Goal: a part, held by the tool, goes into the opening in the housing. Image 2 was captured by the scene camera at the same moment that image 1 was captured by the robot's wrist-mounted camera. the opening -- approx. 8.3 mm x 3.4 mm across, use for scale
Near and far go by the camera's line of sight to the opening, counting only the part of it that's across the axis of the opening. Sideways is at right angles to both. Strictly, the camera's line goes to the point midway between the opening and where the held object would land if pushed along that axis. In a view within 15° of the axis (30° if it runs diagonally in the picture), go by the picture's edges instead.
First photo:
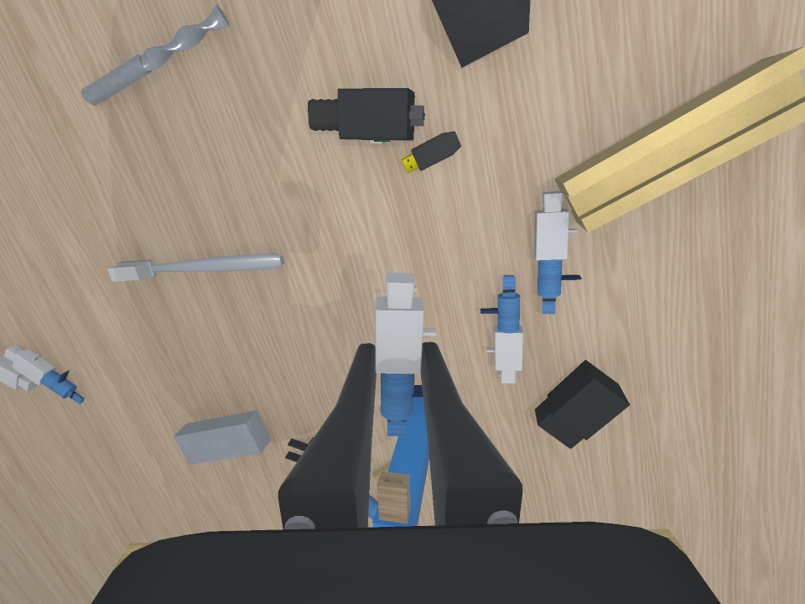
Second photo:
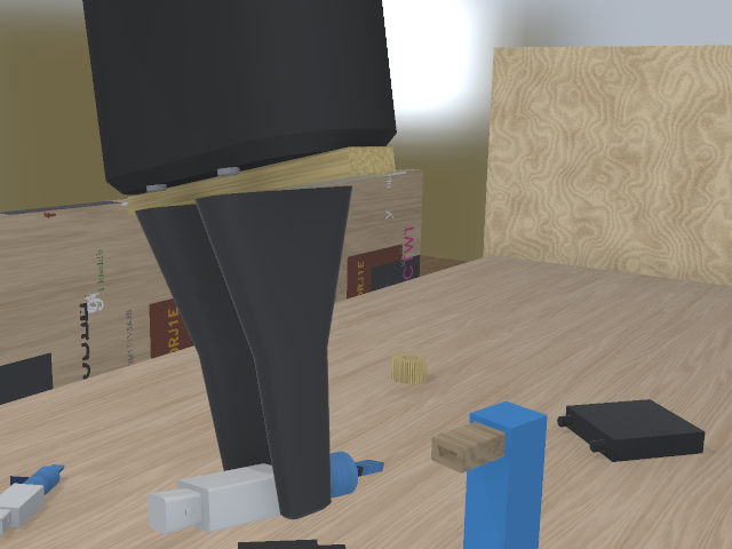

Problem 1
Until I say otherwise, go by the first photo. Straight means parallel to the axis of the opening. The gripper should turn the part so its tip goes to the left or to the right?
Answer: So the tip goes to the right.
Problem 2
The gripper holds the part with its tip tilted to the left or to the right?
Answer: The tip is tilted to the left.
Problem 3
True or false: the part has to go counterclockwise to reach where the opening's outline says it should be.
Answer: False.
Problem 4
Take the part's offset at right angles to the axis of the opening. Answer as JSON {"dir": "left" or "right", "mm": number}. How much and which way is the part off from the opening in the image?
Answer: {"dir": "right", "mm": 1.4}
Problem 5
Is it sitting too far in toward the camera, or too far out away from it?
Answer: Too far in toward the camera
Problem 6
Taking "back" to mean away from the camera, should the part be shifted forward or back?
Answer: back
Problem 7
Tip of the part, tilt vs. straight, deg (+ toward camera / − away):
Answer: -5.2°
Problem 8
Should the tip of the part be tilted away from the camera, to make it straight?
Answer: No
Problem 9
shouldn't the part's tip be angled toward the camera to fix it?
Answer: yes
